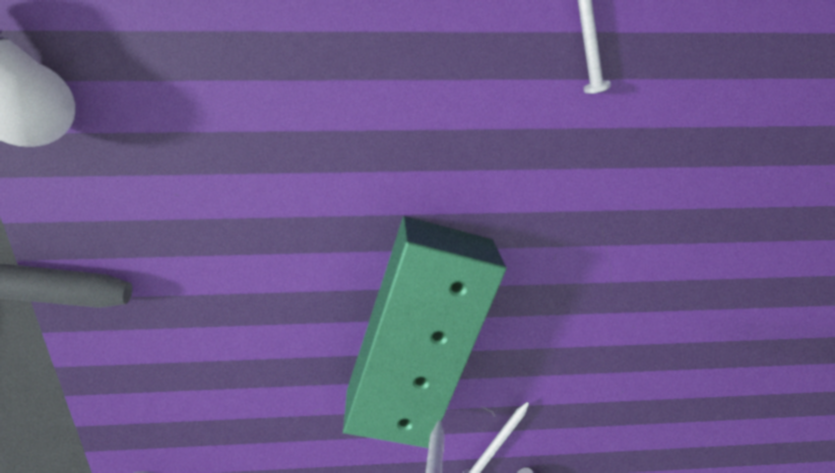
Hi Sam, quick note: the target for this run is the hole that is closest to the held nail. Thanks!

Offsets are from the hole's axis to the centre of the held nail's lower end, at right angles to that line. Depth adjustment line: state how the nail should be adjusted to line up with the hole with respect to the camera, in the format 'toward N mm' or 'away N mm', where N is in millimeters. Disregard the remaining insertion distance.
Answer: away 3 mm

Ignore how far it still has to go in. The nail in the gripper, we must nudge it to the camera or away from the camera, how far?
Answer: Away from the camera, 3 mm.

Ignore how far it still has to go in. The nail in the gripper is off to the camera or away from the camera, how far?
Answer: To the camera, 3 mm.

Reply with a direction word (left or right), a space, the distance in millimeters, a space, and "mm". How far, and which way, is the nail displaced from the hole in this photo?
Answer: left 3 mm

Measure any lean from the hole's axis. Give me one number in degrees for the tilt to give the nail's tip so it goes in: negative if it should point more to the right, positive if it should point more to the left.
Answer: +10.9°

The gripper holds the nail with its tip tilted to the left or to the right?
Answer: The tip is tilted to the right.

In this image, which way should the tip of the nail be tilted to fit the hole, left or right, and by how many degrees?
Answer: Left, 10.9 degrees
